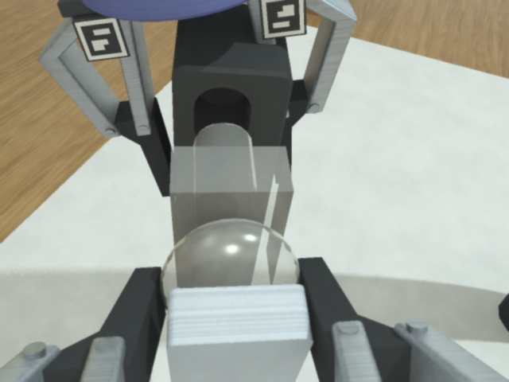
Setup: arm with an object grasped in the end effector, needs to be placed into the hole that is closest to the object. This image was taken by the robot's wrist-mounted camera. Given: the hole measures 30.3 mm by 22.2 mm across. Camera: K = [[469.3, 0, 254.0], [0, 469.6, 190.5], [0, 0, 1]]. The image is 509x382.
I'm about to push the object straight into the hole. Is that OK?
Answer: Not yet. Tilt the object's tail end 2° to the left, pivoting on its leading end. Shift the object 5.8 mm nearer to the camera. Then push it straight in.
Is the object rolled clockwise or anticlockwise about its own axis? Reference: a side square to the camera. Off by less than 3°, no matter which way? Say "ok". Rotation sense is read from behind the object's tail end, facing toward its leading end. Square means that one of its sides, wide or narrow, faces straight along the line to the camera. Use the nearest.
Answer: Clockwise
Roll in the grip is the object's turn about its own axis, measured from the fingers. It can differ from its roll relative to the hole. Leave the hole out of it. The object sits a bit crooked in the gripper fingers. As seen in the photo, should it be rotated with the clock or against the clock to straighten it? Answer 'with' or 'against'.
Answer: against
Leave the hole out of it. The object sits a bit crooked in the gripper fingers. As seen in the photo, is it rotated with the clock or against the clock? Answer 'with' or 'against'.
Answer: with
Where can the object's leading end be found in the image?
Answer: (222, 150)
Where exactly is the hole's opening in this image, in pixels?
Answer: (222, 118)
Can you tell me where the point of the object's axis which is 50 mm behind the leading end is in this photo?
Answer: (229, 262)
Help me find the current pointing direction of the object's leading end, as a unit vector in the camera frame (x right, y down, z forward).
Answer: [-0.09, -0.77, 0.64]
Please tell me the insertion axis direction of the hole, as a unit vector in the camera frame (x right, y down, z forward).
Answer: [-0.05, -0.76, 0.64]
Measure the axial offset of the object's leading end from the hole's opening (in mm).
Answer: 11.9 mm
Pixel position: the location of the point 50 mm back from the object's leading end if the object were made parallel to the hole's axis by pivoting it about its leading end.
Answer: (222, 262)
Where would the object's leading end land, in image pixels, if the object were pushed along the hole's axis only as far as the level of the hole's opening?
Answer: (222, 129)
